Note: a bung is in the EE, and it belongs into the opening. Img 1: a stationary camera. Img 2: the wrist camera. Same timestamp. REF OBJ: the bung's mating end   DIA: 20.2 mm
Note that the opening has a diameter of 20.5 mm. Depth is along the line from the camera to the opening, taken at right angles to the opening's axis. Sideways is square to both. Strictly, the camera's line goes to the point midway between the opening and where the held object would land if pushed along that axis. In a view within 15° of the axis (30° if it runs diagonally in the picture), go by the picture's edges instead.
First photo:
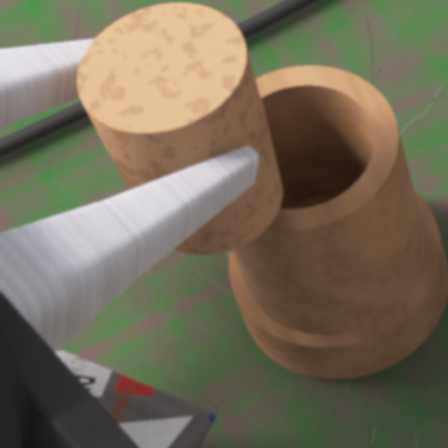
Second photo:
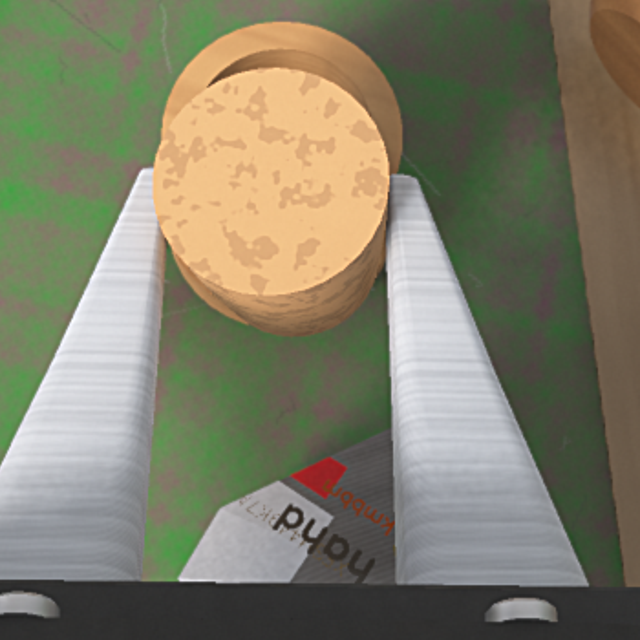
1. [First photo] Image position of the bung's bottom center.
(215, 201)
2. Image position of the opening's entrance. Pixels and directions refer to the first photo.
(299, 146)
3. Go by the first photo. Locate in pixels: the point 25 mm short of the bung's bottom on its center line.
(166, 79)
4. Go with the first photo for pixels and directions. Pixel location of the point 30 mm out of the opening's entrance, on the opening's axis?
(256, 13)
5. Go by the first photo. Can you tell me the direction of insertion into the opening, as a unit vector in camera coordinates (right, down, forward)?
[0.05, 0.52, 0.85]
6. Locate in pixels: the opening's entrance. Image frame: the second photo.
(282, 133)
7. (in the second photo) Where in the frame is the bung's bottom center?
(295, 253)
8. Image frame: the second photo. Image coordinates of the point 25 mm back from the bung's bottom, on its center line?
(273, 186)
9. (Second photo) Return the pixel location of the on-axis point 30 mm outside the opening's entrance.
(284, 38)
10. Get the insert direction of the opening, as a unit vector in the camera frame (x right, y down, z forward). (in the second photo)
[-0.06, 0.31, 0.95]
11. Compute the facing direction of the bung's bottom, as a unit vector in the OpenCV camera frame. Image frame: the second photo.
[0.04, 0.33, 0.94]
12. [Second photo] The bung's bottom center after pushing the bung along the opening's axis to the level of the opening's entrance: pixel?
(295, 261)
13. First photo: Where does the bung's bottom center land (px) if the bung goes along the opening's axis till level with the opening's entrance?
(221, 216)
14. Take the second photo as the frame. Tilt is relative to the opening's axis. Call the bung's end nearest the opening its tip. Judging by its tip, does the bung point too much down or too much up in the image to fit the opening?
down
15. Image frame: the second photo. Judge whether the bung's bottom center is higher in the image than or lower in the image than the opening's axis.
Lower
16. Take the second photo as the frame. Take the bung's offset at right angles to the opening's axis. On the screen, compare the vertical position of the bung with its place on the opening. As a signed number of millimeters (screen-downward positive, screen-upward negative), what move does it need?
-15 mm
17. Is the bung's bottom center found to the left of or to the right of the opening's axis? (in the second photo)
Right
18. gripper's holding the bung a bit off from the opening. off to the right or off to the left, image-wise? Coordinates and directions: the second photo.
to the right
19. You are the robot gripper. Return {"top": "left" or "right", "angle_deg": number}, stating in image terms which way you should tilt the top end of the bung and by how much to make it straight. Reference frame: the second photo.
{"top": "right", "angle_deg": 5.5}
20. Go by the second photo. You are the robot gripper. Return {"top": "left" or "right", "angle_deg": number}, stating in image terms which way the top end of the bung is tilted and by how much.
{"top": "left", "angle_deg": 5.5}
